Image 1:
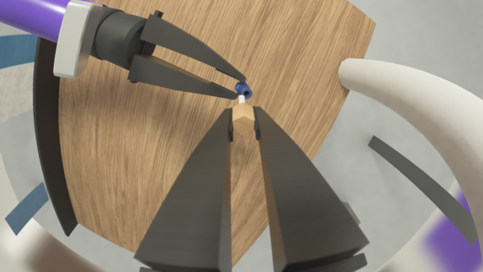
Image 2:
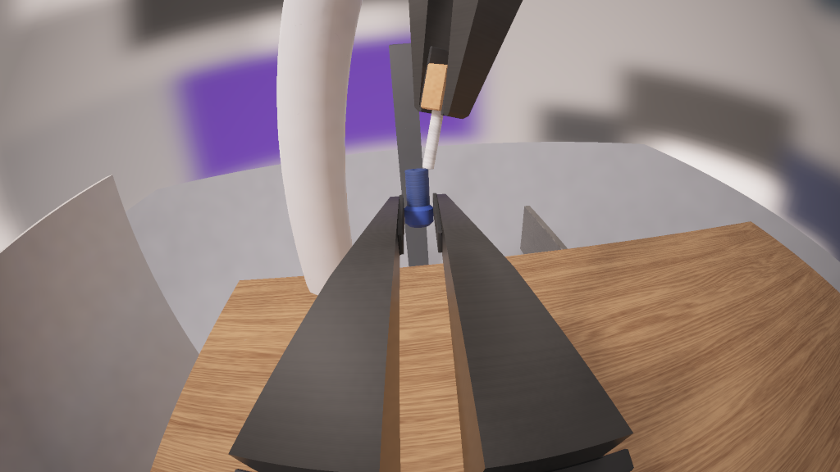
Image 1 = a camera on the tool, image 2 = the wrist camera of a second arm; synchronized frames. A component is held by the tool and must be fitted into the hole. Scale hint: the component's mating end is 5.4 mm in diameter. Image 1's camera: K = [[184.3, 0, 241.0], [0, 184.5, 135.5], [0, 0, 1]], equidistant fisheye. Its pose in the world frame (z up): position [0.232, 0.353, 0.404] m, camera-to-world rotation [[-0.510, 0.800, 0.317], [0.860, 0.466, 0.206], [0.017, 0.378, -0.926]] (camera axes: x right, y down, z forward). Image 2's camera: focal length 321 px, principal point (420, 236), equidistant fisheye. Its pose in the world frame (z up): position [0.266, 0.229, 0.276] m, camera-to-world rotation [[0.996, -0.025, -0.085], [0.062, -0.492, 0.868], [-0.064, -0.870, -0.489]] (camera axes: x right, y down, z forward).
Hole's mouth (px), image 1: (246, 93)
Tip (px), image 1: (241, 97)
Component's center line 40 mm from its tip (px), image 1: (243, 120)
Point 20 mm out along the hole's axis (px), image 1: (251, 99)
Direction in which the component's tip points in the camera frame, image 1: [-0.03, -0.61, 0.79]
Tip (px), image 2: (427, 168)
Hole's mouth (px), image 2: (416, 169)
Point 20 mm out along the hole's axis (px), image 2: (414, 127)
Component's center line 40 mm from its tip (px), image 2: (443, 83)
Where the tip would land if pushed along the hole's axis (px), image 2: (428, 169)
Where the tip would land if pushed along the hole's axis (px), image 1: (241, 97)
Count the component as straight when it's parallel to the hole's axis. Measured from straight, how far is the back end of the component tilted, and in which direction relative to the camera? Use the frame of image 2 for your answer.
4°, toward the camera
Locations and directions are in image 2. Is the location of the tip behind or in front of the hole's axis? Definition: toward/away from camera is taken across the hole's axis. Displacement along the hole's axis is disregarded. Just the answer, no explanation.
In front
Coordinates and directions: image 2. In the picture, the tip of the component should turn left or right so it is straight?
right
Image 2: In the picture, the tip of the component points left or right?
left
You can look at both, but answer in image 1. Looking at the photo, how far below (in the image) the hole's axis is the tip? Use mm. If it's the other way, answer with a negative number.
+3.4
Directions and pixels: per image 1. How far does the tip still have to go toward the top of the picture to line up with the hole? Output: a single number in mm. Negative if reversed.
+3.4
